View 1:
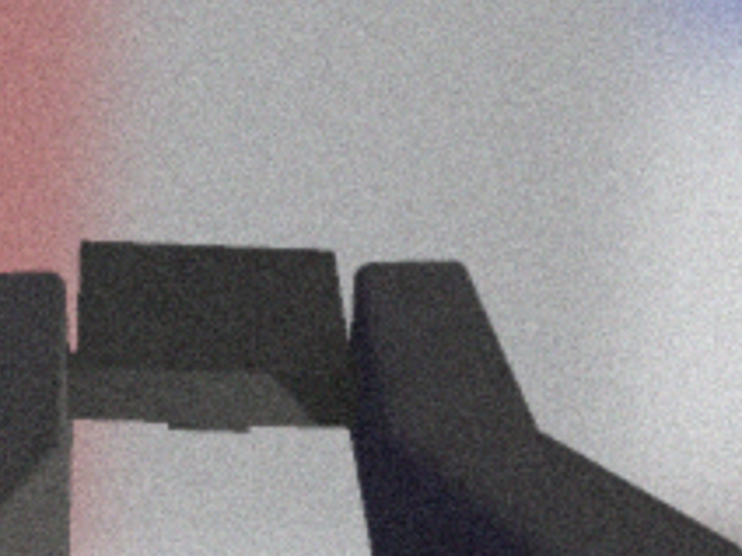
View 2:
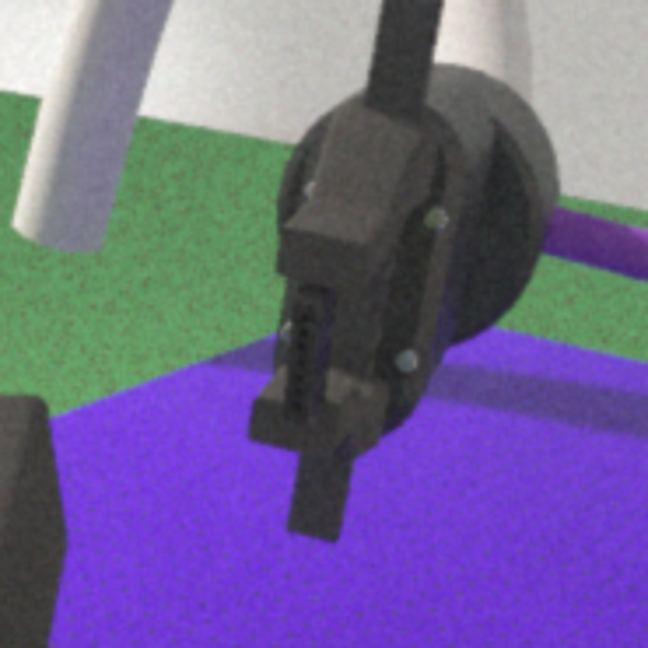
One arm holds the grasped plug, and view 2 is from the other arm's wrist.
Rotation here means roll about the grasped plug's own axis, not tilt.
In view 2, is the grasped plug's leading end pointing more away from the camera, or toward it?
Toward
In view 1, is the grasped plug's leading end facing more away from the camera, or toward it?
Away
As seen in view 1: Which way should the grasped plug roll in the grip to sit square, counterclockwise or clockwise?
Counterclockwise
